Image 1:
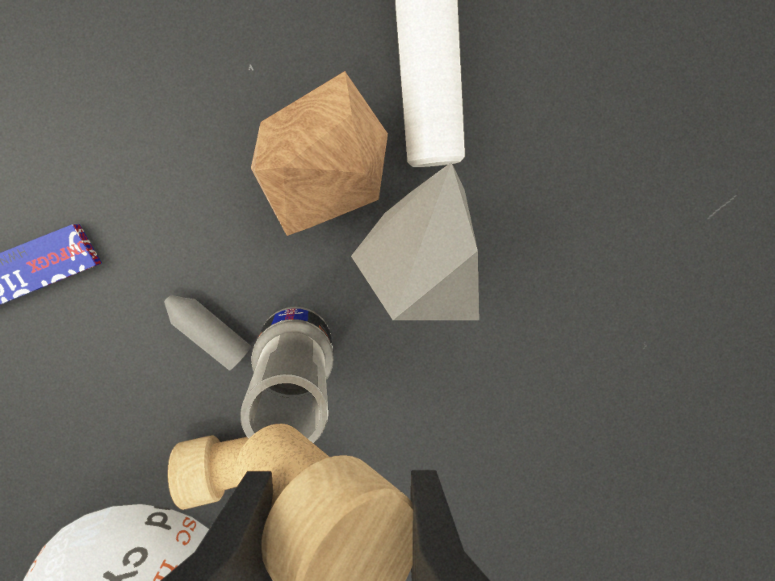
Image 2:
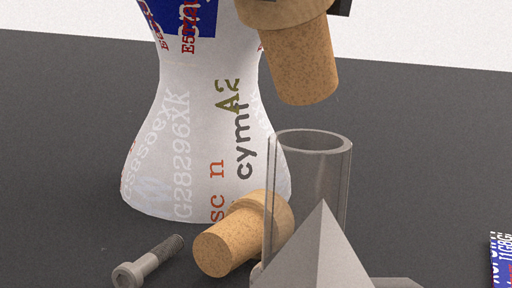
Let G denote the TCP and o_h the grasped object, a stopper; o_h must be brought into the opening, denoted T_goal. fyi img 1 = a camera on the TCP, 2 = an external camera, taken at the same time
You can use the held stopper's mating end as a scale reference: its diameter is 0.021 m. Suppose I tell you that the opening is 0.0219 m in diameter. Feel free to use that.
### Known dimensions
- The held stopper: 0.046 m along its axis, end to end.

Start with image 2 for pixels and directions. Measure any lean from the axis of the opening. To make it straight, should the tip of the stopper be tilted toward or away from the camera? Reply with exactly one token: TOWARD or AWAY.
TOWARD
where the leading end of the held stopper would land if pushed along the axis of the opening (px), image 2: [304, 135]
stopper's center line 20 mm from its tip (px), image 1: [303, 495]
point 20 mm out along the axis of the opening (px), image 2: [314, 78]
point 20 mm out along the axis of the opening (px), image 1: [279, 450]
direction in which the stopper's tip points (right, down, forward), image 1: [-0.60, -0.13, 0.79]
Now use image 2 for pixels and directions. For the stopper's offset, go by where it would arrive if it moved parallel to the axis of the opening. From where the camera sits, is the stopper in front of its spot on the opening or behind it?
behind
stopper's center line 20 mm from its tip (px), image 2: [294, 33]
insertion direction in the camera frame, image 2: [-0.04, 0.95, 0.30]
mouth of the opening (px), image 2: [309, 140]
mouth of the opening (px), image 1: [284, 415]
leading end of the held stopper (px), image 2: [307, 86]
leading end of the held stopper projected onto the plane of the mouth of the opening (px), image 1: [276, 428]
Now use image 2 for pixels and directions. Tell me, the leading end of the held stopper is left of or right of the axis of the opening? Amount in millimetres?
1.9 mm left
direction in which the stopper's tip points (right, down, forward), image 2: [0.25, 0.75, 0.62]
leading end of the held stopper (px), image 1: [271, 458]
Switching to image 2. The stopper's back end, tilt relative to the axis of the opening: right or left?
left
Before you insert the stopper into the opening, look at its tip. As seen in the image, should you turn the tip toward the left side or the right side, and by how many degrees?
The left side, 15 degrees
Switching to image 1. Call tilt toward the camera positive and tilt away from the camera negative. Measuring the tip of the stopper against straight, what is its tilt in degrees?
-7°
